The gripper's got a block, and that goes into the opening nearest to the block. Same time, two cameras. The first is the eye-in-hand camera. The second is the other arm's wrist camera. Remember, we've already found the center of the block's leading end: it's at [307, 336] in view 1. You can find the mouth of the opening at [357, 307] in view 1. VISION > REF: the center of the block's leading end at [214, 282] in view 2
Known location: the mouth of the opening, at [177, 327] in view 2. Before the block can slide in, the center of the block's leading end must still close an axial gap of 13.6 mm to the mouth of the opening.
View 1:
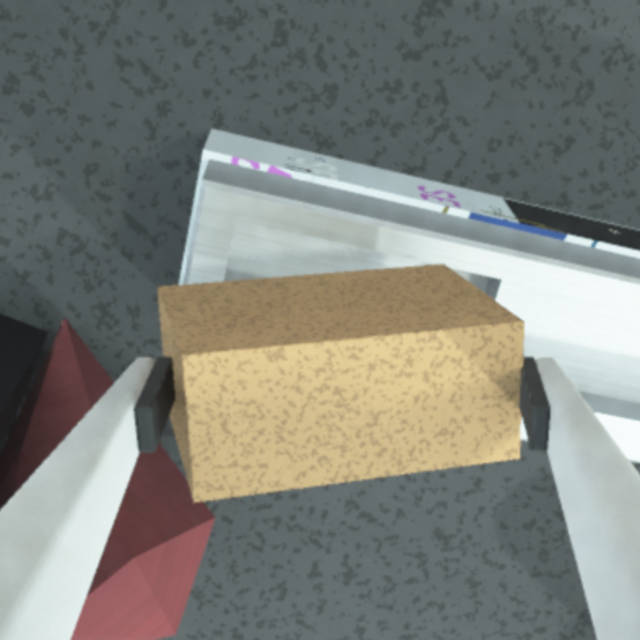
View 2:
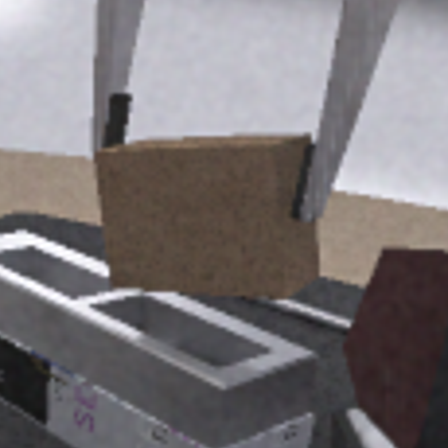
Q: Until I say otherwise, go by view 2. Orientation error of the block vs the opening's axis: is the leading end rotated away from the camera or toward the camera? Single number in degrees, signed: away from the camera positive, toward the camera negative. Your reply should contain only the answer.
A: -2.5
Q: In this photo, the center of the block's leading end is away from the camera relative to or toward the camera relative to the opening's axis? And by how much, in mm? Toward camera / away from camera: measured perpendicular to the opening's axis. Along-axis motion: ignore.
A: Toward, 4 mm
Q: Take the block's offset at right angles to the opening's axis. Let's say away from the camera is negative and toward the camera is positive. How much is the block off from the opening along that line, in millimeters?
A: +4 mm
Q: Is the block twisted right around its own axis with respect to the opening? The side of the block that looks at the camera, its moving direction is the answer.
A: Yes
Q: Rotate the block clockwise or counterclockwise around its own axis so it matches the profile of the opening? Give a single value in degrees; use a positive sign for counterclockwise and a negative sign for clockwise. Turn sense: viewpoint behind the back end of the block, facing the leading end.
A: -14.0
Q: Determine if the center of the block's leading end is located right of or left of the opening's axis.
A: Right
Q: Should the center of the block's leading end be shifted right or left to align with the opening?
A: Left
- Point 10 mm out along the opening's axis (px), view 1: [360, 328]
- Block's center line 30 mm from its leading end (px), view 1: [357, 403]
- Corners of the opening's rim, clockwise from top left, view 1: [235, 220], [502, 279], [469, 387], [212, 335]
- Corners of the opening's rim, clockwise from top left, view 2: [84, 305], [144, 292], [276, 351], [218, 369]
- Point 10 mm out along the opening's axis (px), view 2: [182, 287]
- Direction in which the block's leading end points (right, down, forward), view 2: [0.11, 0.90, 0.41]
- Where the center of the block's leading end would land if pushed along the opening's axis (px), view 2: [207, 337]
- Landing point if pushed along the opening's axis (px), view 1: [307, 306]
